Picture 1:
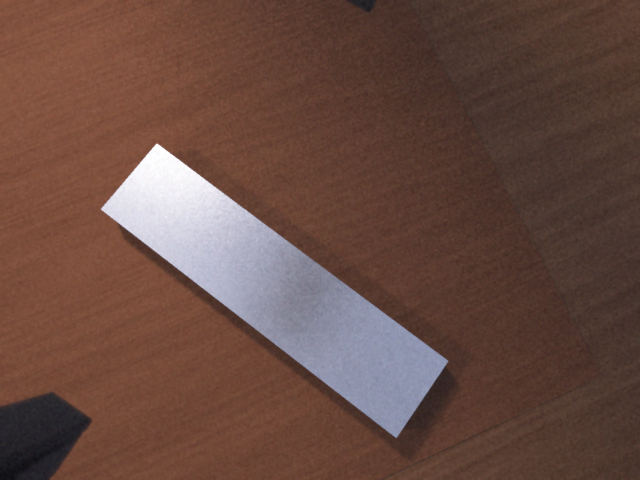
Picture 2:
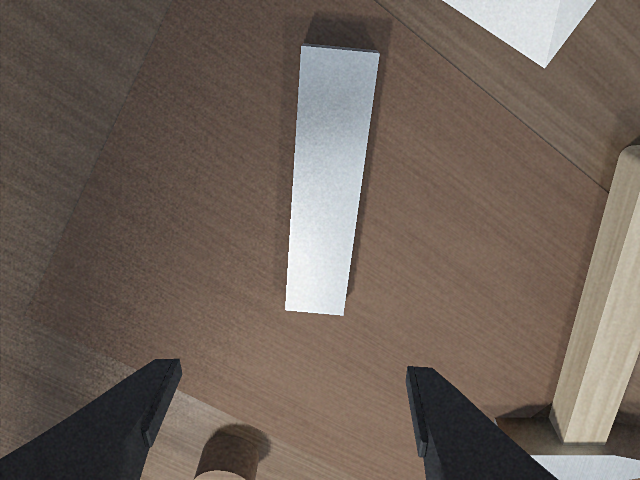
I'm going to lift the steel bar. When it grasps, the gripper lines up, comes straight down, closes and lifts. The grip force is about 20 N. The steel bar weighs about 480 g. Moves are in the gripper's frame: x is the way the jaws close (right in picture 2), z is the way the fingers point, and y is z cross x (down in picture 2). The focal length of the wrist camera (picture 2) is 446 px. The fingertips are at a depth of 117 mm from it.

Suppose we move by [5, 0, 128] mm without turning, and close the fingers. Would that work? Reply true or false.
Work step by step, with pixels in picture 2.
Open fingertips: [267, 187] and [382, 189]
Their height above the table: 5 mm
Way in: clear.
The fingers overlap it by 8 mm from their tips.
Width at the pads: 33 mm
Once gripped, the pads press on it about 5° from head-on.
Weight: about 480 g
Center of mass: [325, 196], 4 mm horizontally from the middle of where it's gripped
The pads can hold that.
Answer: true

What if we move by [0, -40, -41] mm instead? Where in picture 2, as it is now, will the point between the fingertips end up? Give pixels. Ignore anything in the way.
[256, 369]

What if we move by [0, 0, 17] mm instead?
[298, 328]
